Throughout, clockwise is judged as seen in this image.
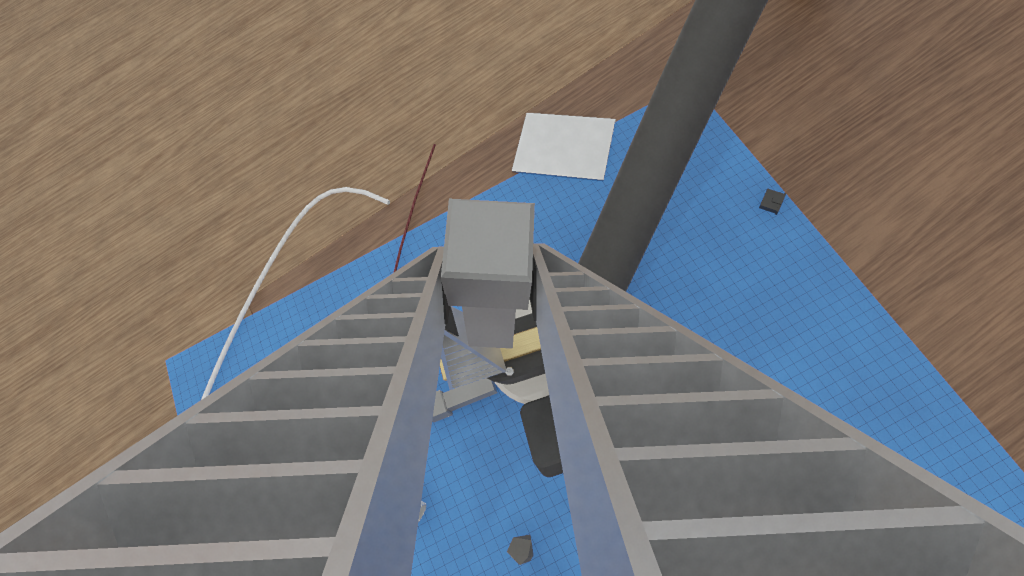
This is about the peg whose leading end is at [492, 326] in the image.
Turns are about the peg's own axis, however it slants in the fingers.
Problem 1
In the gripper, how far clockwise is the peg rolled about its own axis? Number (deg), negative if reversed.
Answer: 5
